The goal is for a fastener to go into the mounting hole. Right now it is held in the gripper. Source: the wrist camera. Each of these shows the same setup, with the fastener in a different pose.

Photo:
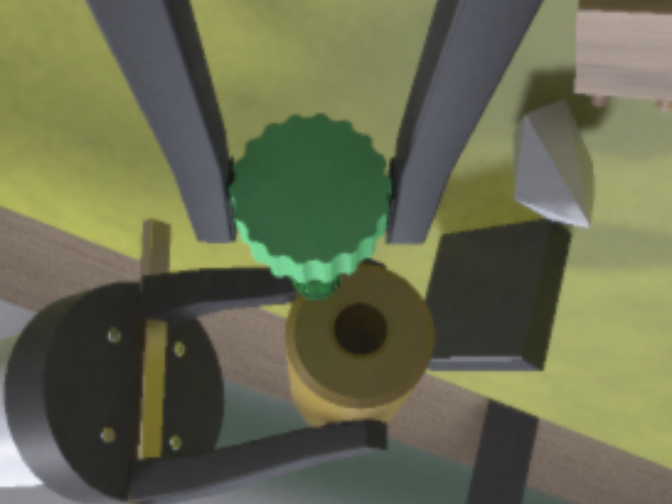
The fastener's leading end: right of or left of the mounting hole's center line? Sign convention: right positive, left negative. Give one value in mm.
-12
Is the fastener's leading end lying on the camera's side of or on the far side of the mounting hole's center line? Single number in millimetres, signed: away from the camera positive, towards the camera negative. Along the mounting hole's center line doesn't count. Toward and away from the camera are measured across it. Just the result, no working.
8
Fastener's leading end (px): [317, 277]
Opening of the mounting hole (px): [361, 327]
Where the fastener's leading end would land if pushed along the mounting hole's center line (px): [316, 289]
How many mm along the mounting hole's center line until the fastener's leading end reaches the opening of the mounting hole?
Unclear from nearly end-on: about 4 to 27 mm. A look from the side would help.

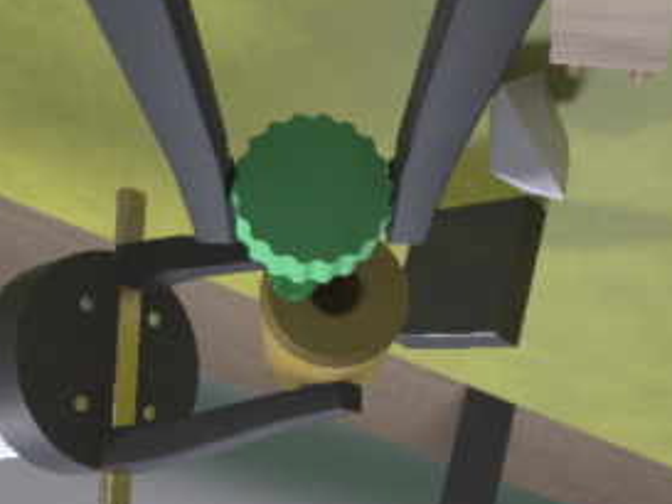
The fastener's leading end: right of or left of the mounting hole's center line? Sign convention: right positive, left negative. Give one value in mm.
-10
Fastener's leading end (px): [294, 276]
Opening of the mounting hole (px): [335, 287]
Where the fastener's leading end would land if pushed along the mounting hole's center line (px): [294, 285]
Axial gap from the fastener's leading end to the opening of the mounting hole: 7 mm

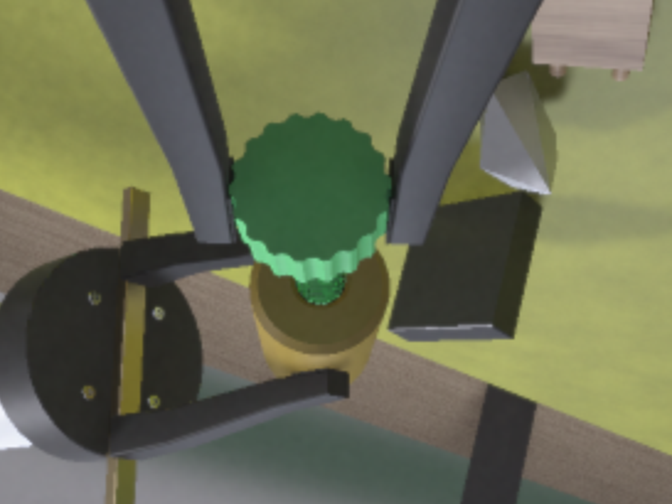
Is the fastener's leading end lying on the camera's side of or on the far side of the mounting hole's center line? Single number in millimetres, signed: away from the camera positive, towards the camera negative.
-6
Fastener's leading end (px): [321, 280]
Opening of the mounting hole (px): [320, 279]
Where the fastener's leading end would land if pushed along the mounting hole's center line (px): [320, 302]
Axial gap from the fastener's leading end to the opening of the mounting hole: 20 mm

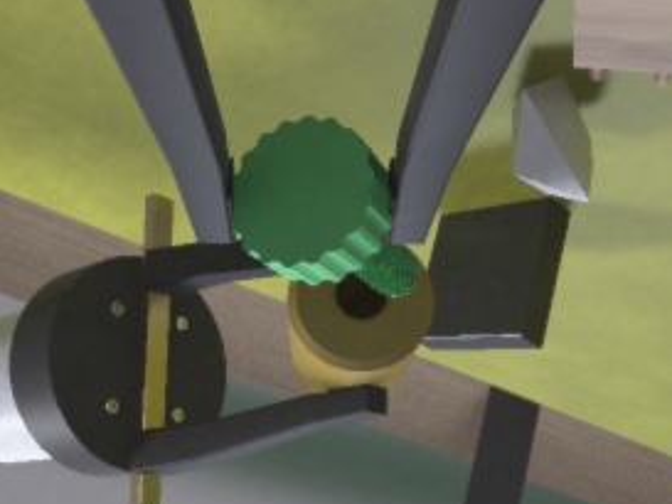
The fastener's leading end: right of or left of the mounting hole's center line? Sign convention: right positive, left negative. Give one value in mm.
7
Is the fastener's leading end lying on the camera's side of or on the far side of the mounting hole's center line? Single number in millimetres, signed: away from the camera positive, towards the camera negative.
2
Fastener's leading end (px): [396, 273]
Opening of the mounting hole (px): [361, 292]
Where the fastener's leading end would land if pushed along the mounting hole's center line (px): [390, 290]
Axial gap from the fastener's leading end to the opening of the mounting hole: 15 mm

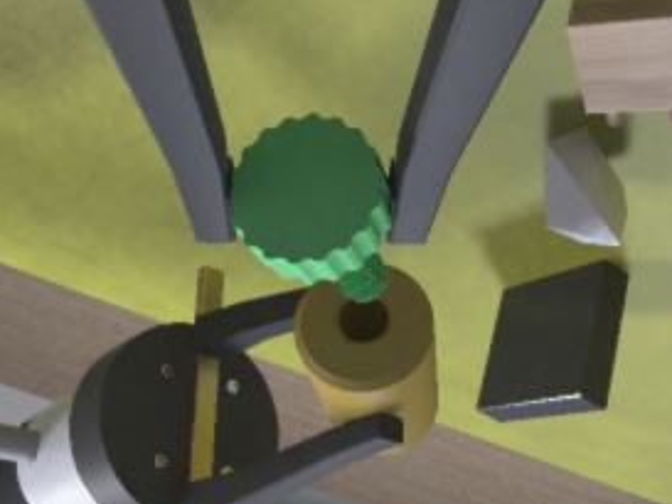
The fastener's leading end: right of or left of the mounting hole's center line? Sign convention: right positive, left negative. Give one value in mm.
2
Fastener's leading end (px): [363, 278]
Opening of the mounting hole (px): [363, 317]
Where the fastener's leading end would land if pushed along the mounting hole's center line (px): [372, 316]
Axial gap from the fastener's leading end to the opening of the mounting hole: 23 mm

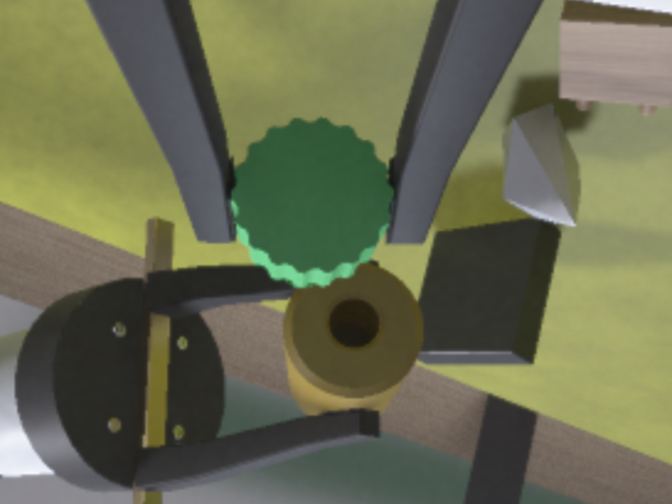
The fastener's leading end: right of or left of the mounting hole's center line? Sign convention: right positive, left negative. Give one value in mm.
-14
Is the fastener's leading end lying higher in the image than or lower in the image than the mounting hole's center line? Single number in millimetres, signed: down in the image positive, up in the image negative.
-9
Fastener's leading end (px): [302, 264]
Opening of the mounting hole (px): [354, 321]
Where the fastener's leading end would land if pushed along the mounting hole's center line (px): [302, 289]
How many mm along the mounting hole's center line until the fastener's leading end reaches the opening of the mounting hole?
Unclear from nearly end-on: about 17 to 40 mm. A look from the side would help.

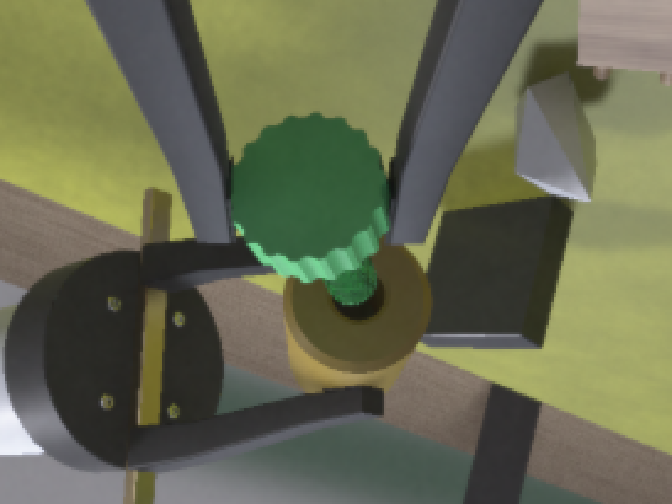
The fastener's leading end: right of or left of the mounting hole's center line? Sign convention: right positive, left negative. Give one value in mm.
-2
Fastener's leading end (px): [352, 281]
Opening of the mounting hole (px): [358, 292]
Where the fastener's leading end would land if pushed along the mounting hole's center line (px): [350, 291]
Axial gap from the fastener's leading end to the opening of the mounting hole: 9 mm
